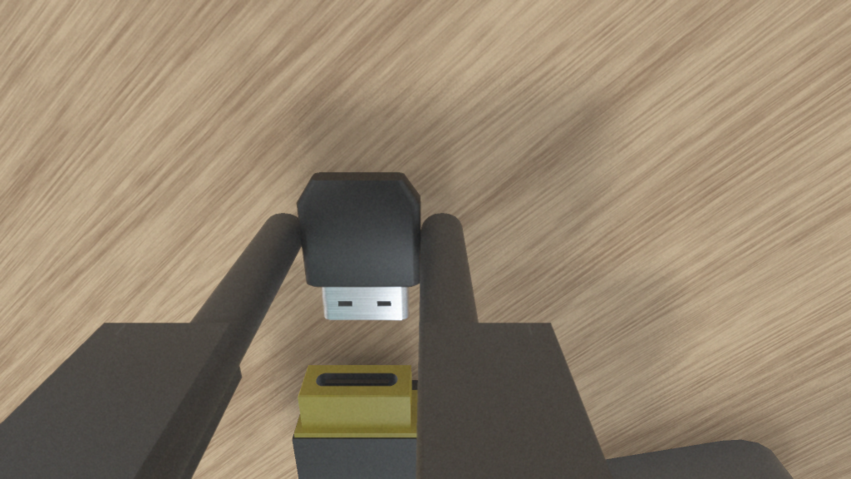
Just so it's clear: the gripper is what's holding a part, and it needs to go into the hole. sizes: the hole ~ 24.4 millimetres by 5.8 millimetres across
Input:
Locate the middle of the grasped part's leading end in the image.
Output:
(366, 314)
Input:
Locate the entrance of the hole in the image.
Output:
(356, 379)
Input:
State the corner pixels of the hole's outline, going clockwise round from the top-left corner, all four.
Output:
(318, 372), (397, 372), (396, 386), (314, 386)
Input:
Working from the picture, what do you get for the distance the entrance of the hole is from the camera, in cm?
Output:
15.2 cm
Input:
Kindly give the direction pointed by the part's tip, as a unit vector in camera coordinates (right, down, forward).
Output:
[0.00, 0.90, 0.43]
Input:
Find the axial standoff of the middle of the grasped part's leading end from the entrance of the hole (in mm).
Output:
23.2 mm
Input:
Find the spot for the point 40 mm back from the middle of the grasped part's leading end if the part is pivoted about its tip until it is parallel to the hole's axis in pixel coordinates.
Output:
(358, 177)
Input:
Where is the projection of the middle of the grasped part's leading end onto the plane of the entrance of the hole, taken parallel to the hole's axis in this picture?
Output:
(370, 379)
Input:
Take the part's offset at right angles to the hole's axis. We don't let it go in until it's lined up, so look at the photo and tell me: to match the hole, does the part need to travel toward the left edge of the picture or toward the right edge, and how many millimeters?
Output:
Toward the left edge, 4.2 mm
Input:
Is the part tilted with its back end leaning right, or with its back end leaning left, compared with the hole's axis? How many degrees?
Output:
0°
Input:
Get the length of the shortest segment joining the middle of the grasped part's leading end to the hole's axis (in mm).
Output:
4.2 mm
